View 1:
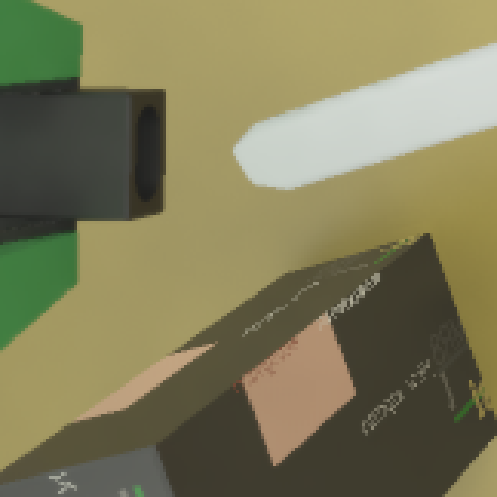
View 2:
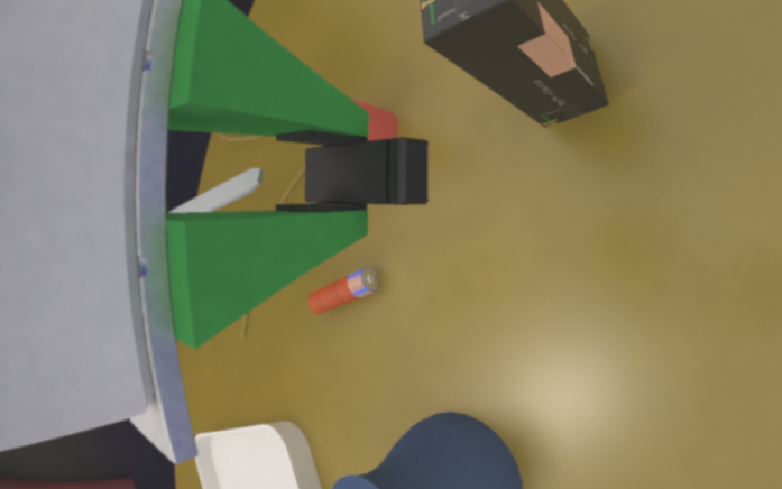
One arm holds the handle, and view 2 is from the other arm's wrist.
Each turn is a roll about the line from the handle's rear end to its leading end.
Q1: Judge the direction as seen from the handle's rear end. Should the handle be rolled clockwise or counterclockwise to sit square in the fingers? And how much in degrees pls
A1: Clockwise, 29°

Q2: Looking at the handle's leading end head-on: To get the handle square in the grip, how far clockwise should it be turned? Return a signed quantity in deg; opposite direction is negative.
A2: -29

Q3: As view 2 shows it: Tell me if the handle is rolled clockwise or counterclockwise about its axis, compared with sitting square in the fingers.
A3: Clockwise

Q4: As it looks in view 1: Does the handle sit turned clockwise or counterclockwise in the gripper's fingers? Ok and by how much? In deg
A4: Counterclockwise, 29°
